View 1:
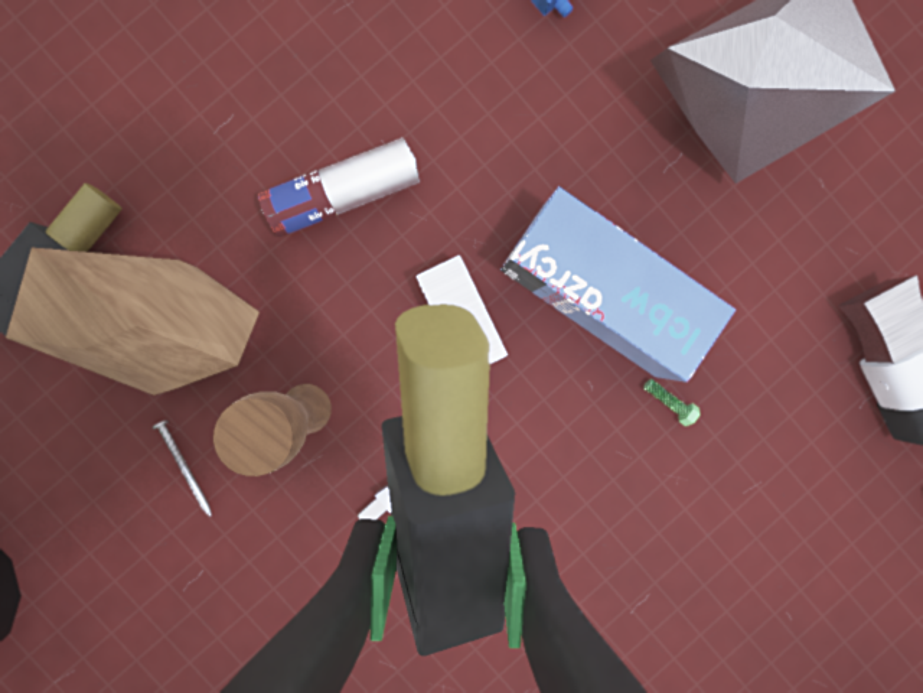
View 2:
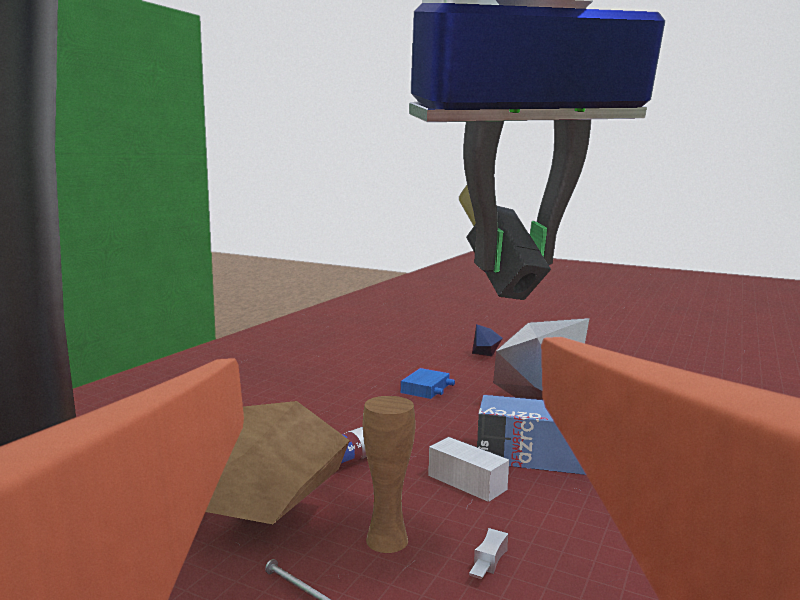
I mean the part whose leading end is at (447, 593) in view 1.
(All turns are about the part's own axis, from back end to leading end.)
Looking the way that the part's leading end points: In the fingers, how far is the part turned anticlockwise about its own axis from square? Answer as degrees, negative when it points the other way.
+19.4

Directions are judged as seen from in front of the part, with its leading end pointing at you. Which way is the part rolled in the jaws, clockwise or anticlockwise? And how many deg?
Clockwise, 19.4 deg
